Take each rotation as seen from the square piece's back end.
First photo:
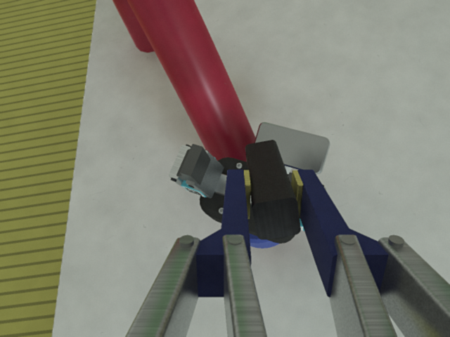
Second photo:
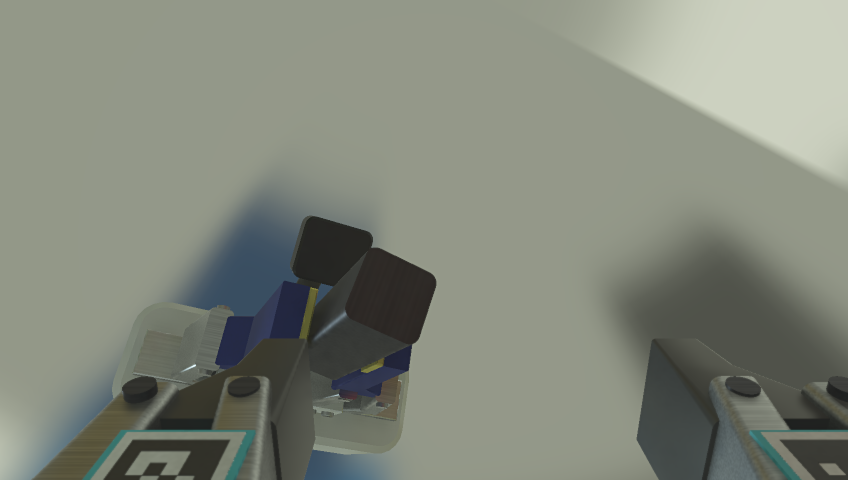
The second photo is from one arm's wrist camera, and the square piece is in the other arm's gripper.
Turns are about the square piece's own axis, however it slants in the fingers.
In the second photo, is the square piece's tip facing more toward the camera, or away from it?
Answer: Toward
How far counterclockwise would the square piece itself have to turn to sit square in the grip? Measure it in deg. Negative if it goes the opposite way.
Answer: -11
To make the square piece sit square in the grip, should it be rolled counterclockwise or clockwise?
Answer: Clockwise
